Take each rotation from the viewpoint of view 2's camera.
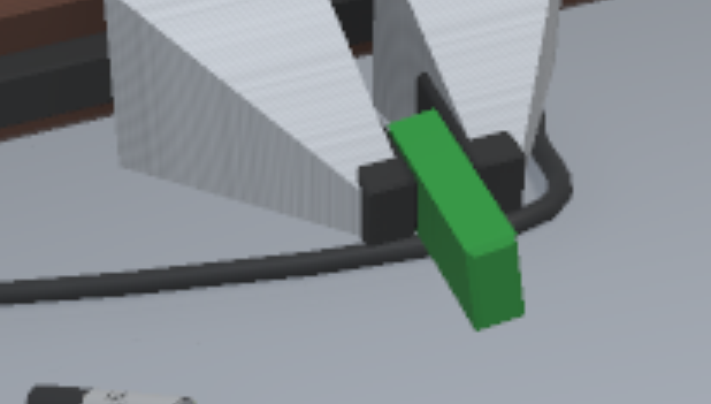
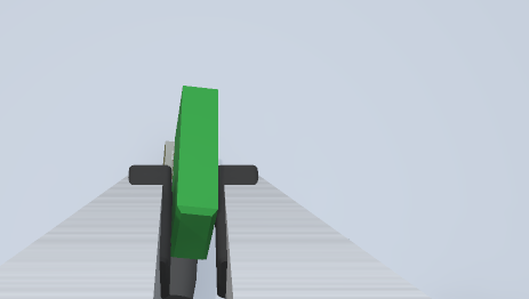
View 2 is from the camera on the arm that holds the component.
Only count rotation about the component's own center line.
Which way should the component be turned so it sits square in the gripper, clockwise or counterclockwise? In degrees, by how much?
counterclockwise, 7°
